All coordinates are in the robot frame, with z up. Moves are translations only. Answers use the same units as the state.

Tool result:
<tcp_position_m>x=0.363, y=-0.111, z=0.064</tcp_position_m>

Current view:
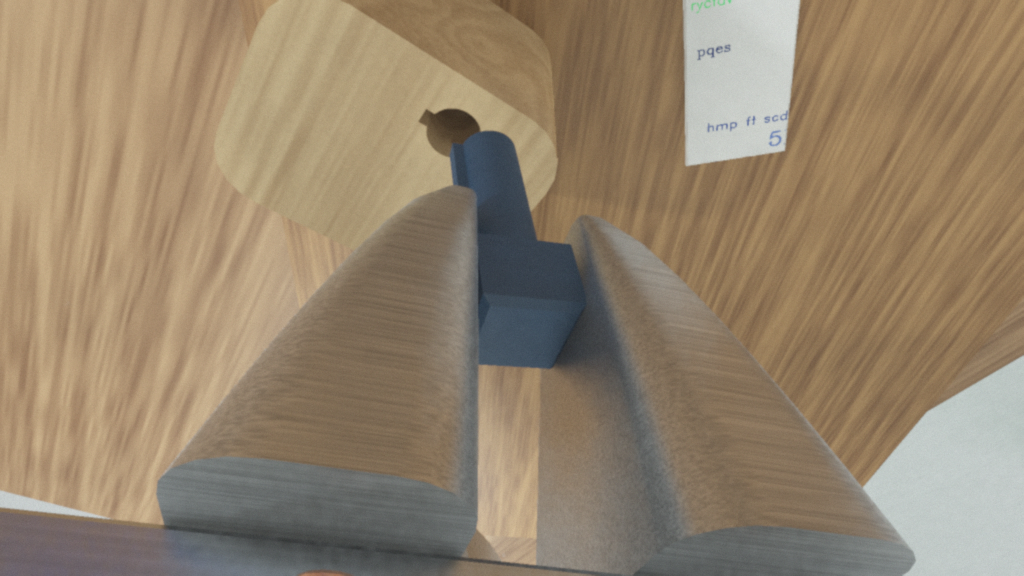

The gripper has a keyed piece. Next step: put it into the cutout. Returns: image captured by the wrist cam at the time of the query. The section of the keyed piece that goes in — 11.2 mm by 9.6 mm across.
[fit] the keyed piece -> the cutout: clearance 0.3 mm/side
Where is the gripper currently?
x=0.363, y=-0.111, z=0.064
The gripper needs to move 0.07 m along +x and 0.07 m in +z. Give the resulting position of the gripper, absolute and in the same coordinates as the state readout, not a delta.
x=0.433, y=-0.111, z=0.134
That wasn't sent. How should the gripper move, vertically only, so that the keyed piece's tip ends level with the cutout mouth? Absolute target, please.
x=0.363, y=-0.111, z=0.053
